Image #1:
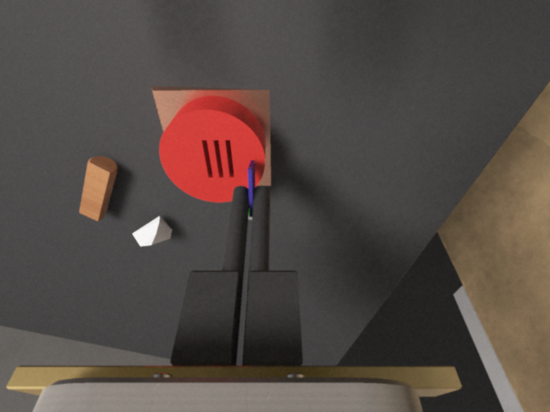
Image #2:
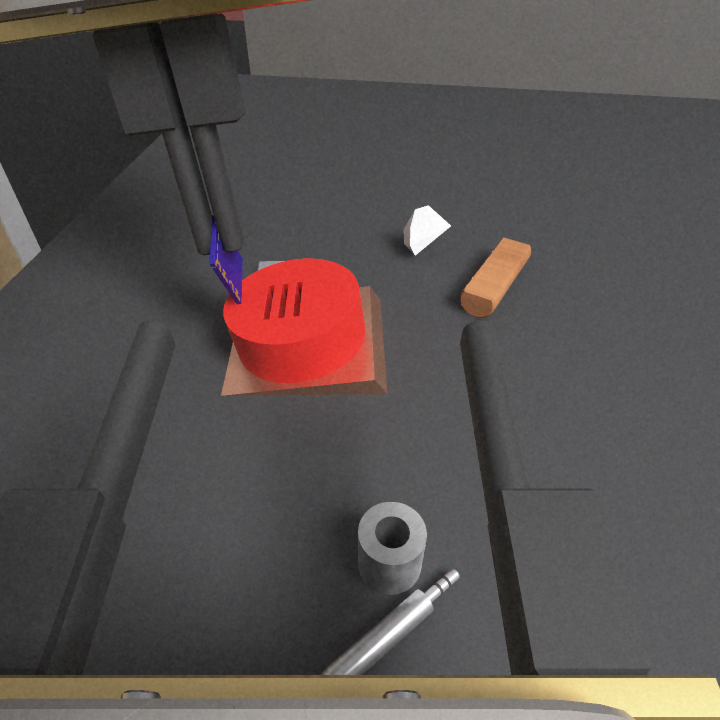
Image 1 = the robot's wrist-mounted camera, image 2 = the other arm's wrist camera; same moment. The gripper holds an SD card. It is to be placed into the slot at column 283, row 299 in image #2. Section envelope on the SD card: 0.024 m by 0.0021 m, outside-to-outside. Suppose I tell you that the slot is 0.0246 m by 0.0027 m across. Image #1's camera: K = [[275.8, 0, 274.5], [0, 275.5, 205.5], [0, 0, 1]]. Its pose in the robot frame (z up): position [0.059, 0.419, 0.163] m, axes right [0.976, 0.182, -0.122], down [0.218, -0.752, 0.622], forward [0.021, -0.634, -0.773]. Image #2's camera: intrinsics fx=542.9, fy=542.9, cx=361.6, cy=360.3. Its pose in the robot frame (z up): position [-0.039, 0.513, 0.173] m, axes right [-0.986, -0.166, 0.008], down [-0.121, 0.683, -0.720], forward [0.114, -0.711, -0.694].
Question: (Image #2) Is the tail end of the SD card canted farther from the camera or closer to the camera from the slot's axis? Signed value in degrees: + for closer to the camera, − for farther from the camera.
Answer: 21

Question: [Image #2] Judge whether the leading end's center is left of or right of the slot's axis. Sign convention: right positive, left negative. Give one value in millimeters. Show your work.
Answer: Leading end at [240, 281], slot at [283, 299]
Gap along the axis ≈ 4.6 mm
Pushed straight in, it lands at [242, 289]
Its miss has a component of 35.4 px left
Scale that way ≈ 2.26 px/mm
Offset = 35.4 / 2.26 = 15.7 mm
Final answer: -15.7

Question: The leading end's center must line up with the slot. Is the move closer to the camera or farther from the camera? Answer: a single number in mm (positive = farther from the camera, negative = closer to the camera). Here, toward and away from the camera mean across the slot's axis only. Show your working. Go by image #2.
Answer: Image #2: leading end at [240, 281], slot at [283, 299]
Image #1: leading end at [253, 180], slot at [218, 160]
Let g be the gap along the axis, d the offset away from image #2's camera, and s the offset to the right in image #2
s ≈ -15.7 mm
In image #2 it looks 12.9 mm out along the axis: 0.81 g + 0.58 d + 0.02 s = 12.9
In image #1 it looks 22.4 mm across the axis (right is positive): 0.62 d - 0.79 s = 22.4
Solving: g = 4.8 mm, d = 16.1 mm
Final answer: -16.1

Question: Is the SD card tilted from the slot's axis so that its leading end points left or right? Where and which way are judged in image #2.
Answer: Right

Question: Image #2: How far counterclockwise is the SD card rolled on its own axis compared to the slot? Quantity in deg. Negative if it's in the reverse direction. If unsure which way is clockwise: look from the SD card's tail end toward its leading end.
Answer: 0
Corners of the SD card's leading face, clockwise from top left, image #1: [251, 160], [254, 159], [255, 199], [252, 199]
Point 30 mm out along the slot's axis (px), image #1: [210, 190]
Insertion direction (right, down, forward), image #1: [-0.01, -0.63, 0.78]
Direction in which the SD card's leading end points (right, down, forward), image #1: [-0.03, -0.29, 0.96]
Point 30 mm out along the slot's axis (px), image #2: [266, 240]
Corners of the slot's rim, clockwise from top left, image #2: [282, 283], [288, 282], [283, 317], [277, 317]
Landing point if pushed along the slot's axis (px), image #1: [253, 176]

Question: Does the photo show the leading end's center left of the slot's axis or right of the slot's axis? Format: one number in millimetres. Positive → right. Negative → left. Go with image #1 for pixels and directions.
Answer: 21.8

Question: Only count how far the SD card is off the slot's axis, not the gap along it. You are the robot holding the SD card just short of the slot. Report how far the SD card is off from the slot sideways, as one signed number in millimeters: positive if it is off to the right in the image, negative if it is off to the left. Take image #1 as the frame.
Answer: +21.8 mm
